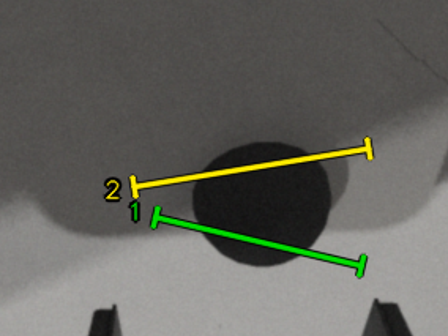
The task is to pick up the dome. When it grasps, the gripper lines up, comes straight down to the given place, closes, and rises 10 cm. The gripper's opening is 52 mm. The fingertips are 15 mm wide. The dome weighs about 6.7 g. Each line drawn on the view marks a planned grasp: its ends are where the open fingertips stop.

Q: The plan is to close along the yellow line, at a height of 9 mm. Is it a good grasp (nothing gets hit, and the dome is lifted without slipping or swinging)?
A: No
